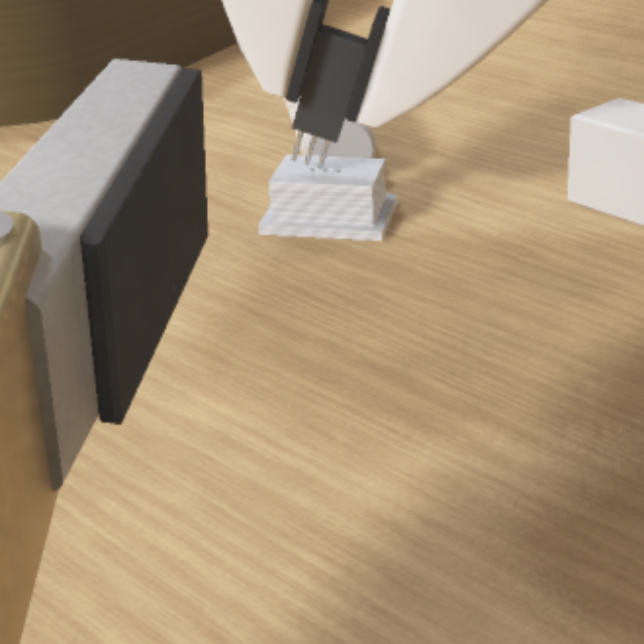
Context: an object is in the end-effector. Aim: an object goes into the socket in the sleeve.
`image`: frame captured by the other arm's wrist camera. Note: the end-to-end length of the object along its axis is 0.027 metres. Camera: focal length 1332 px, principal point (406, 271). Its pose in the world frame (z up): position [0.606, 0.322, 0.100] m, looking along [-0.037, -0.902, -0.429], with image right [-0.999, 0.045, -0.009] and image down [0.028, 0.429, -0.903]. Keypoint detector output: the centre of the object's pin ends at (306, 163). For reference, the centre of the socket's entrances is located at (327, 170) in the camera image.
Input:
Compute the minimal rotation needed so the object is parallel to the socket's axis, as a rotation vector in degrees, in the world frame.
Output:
[11, 16, 0]
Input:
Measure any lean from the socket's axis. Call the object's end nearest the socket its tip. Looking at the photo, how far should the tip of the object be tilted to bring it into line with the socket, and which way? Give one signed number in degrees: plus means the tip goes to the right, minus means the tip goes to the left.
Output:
15.9°
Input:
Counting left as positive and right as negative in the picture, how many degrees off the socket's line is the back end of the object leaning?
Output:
-15.9°
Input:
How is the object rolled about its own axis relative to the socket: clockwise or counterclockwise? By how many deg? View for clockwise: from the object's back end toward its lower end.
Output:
Hard to tell from this view: somewhere between 14.0° clockwise and 14.0° counterclockwise. I'd look again from closer, or from another side.
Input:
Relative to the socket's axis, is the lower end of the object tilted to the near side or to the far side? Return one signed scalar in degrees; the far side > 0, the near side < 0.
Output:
11.9
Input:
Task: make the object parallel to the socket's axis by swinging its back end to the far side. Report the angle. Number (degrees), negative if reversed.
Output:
11.9
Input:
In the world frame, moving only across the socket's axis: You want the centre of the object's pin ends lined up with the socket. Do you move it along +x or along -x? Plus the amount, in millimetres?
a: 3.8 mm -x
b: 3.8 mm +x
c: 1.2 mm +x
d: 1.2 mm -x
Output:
a
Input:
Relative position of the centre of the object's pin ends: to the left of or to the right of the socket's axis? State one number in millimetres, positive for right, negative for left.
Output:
-3.9
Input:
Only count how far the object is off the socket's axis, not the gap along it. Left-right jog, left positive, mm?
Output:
-3.9 mm
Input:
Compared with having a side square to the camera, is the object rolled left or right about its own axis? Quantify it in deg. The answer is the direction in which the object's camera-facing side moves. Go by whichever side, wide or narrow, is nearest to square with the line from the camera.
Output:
Can't tell exactly from this view: probably between 13.0° left and 16.0° right. A closer look or another angle would help.
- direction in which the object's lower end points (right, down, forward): [-0.28, 0.78, 0.56]
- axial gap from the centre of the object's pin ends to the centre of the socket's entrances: 2.1 mm
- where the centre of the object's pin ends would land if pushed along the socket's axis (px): (307, 174)
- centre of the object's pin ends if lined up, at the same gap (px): (327, 159)
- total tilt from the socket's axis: 19.8°
